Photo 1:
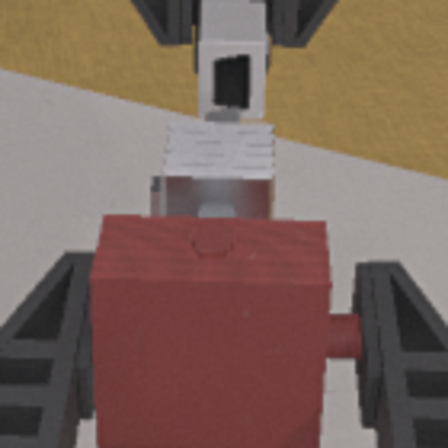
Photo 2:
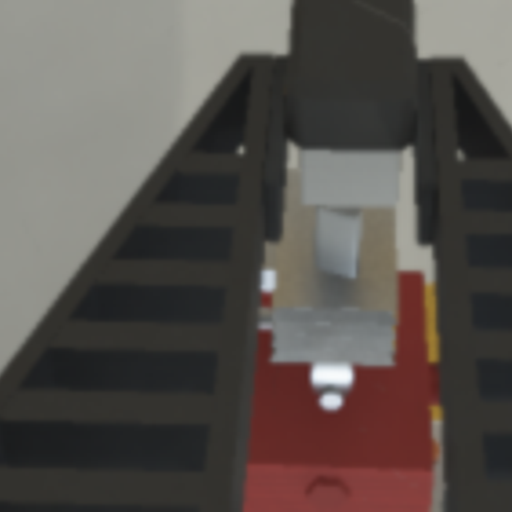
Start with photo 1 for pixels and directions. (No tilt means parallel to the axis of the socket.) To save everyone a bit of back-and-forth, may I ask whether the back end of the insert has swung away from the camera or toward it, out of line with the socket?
Toward
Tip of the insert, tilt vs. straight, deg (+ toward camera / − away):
-9°
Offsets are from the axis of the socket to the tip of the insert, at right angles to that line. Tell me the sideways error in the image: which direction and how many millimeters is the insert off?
Left, 1.5 mm
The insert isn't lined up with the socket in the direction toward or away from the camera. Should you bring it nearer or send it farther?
Nearer
